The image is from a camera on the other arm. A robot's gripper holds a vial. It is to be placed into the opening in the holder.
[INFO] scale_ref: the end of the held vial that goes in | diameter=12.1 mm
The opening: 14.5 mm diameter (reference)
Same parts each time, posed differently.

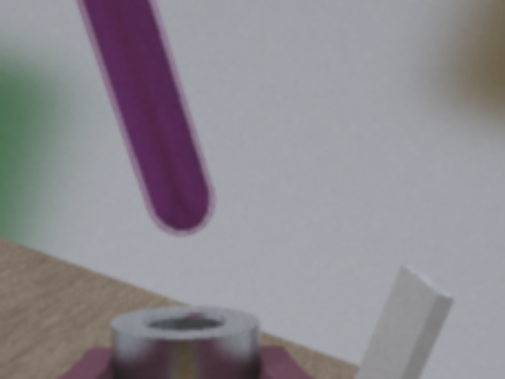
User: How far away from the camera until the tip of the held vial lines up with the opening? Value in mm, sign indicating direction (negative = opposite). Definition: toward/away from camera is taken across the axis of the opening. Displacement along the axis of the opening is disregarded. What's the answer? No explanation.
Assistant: +6
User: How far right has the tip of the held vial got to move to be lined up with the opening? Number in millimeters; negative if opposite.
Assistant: -1
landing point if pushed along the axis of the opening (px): (193, 327)

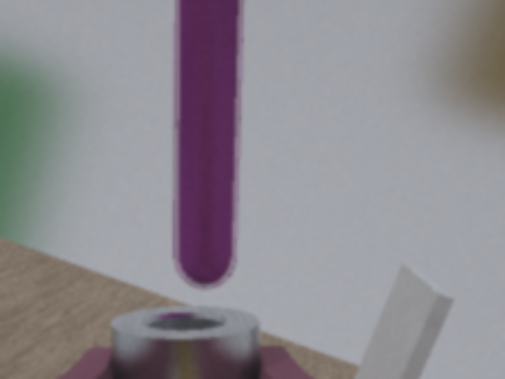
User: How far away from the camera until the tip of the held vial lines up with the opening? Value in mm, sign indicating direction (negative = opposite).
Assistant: -4
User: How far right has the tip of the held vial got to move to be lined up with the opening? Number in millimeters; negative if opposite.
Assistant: -4
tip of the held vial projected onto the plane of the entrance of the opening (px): (204, 316)

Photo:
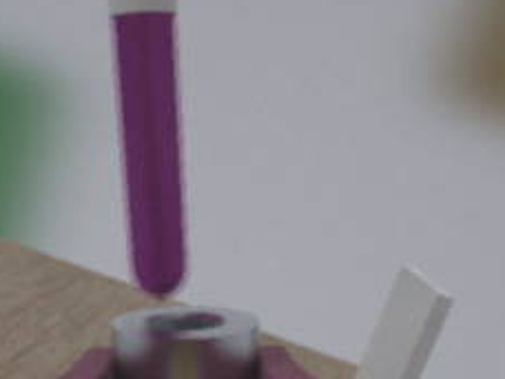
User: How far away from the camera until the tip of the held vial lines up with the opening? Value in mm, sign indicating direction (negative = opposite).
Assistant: -10
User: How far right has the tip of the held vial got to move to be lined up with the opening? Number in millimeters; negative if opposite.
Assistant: +5
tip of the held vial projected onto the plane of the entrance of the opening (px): (161, 310)

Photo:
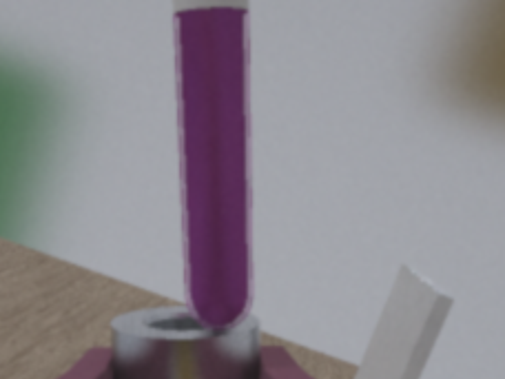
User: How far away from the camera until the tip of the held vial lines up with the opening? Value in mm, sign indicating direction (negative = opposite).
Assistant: +8
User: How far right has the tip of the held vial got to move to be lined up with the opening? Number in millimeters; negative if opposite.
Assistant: -6
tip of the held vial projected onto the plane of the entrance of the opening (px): (220, 330)

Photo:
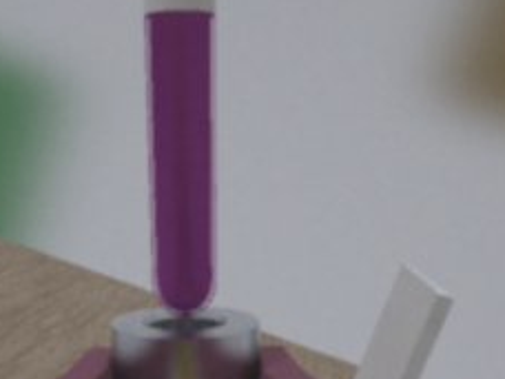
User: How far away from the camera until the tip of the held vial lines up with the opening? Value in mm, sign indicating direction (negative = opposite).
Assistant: 0
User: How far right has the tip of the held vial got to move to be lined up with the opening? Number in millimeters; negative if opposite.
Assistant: 0
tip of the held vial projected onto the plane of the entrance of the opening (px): (185, 320)

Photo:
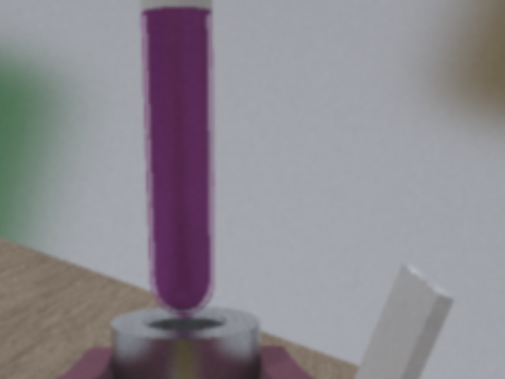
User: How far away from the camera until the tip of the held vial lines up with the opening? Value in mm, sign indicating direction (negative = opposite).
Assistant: +1
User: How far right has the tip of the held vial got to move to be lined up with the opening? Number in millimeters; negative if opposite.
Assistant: 0
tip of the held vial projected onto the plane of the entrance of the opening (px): (183, 321)

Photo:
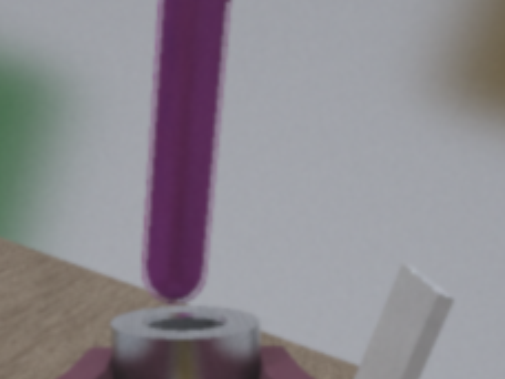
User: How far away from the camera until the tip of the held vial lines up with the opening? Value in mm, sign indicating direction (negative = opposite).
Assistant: +2
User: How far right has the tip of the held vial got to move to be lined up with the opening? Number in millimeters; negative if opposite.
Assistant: +2
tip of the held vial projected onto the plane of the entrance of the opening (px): (172, 323)

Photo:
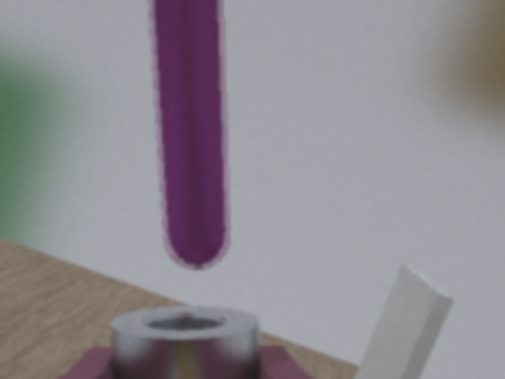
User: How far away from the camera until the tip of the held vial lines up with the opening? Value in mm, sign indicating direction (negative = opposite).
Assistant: +3
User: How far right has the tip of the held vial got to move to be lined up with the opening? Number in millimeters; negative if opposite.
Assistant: -3
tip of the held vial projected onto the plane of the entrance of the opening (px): (199, 324)
